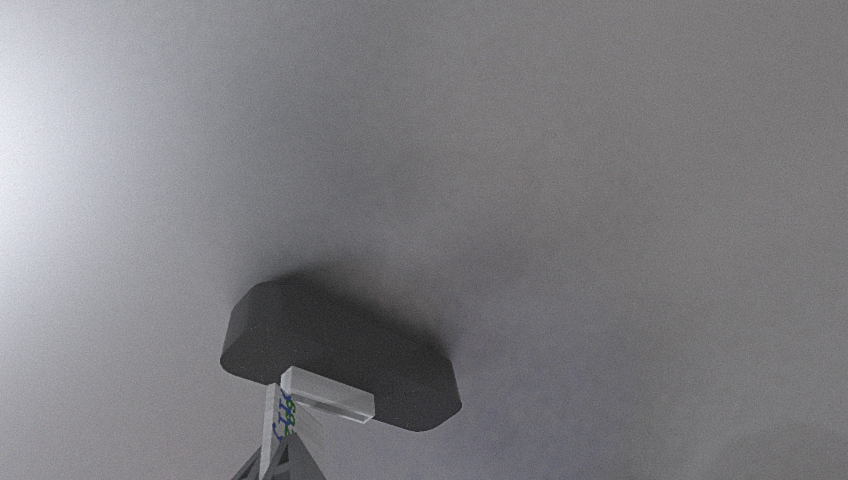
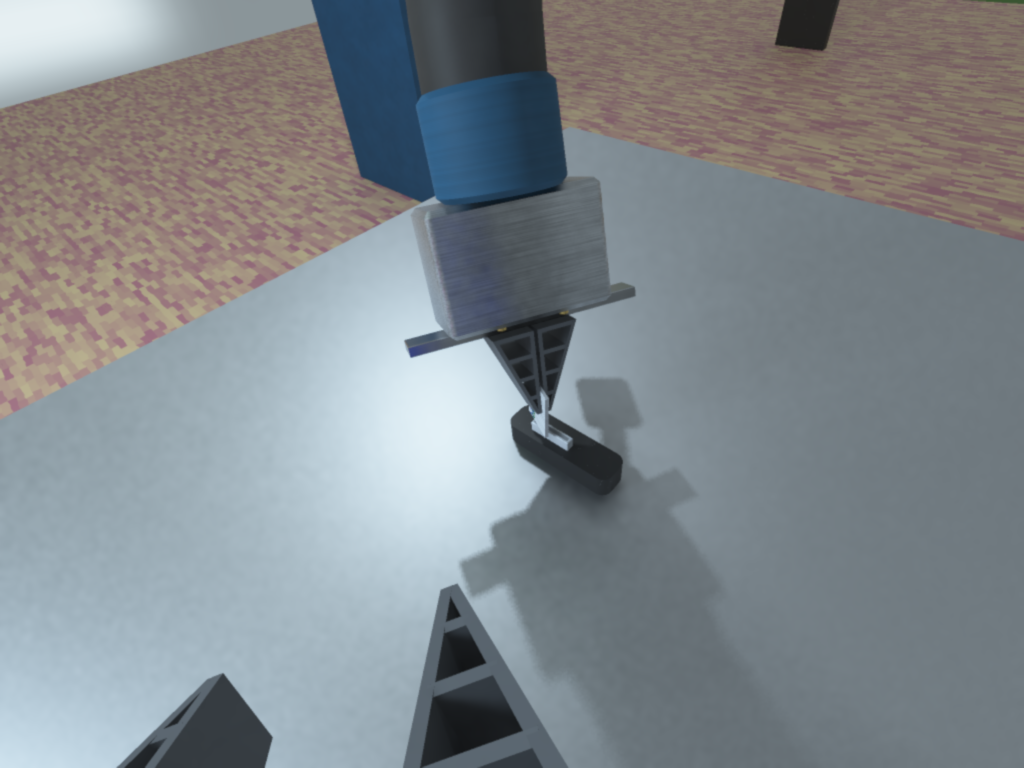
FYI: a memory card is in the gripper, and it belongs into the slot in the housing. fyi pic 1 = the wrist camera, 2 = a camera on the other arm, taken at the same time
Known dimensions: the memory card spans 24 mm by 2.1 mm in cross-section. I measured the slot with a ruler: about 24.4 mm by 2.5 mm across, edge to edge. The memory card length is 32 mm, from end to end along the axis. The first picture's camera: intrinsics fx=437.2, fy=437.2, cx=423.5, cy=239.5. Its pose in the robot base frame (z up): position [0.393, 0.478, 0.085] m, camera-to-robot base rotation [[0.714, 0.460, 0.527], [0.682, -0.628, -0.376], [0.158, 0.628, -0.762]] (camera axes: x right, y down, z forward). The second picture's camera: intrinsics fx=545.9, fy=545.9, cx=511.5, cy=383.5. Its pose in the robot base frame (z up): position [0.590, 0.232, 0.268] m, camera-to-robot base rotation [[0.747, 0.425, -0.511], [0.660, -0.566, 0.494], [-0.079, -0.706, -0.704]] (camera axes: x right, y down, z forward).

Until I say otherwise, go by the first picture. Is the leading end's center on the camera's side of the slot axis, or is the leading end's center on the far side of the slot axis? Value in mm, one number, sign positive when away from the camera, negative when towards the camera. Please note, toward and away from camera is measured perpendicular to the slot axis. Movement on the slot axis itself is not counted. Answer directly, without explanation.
-3.5
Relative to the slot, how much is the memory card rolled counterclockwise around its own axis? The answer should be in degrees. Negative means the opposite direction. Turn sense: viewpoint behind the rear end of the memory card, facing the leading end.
-27.2
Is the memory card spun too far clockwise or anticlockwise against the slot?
clockwise
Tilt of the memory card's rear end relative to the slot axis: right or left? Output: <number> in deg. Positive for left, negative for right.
-2.1
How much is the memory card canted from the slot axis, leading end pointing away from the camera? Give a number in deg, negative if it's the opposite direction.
1.1
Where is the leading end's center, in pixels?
(297, 406)
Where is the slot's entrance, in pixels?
(329, 408)
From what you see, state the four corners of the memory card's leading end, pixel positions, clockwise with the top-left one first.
(267, 385), (275, 381), (323, 425), (316, 428)
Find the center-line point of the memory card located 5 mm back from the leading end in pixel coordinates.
(296, 425)
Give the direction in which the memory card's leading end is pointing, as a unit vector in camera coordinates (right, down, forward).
[-0.20, -0.61, 0.76]
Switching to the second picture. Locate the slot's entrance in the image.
(551, 429)
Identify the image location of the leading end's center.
(538, 423)
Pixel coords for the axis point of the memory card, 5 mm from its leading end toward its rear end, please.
(538, 417)
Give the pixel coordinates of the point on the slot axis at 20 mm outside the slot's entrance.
(550, 406)
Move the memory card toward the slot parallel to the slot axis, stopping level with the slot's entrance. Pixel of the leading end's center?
(538, 424)
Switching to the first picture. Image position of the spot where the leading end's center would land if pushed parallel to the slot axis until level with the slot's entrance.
(297, 402)
